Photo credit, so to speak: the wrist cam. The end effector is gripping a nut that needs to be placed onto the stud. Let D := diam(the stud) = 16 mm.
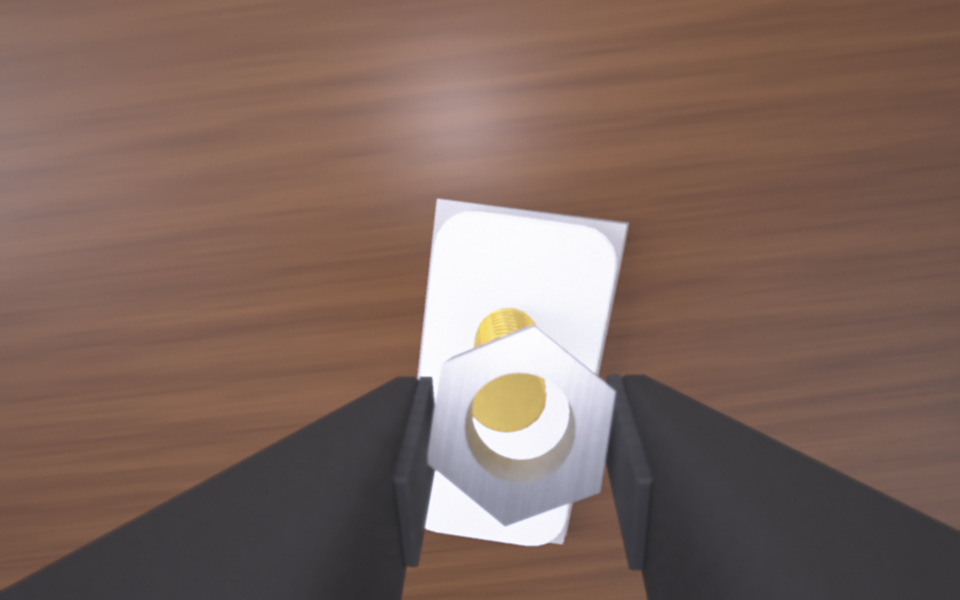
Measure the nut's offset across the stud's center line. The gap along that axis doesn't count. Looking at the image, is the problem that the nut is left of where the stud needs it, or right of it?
It's right of it.
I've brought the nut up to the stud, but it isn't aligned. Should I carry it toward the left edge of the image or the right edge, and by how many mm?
The left edge, 2.6 mm
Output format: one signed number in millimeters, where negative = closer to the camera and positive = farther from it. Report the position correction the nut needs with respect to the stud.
3.1
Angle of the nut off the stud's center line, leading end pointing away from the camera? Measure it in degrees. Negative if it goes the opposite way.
16
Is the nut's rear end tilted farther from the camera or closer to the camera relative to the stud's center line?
closer
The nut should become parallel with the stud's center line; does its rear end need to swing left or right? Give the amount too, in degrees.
right, 1°
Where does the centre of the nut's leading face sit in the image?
(520,410)
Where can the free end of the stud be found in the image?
(505,397)
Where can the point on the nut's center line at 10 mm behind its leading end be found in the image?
(519,422)
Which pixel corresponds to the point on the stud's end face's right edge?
(544,398)
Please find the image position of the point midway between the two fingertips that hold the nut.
(519,413)
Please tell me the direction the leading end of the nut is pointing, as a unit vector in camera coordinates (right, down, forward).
[0.08, 0.00, 1.00]
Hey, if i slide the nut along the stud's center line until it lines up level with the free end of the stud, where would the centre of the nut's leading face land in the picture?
(519,382)
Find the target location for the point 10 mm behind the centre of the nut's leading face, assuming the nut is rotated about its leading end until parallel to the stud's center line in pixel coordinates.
(520,440)
